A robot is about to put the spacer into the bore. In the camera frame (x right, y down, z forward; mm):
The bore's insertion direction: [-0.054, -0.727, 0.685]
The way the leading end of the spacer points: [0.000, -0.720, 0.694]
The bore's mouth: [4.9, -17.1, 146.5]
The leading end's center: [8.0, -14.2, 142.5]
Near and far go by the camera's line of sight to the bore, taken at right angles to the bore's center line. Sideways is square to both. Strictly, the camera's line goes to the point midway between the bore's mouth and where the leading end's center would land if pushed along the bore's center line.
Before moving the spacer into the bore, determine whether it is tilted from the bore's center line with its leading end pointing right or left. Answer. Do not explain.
right
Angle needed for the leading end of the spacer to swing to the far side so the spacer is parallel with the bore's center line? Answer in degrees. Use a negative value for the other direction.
-1.1
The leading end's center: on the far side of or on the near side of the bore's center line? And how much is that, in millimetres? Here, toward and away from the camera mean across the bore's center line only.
near side, 0.5 mm
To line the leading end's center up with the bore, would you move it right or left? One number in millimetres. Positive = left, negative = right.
+3.0
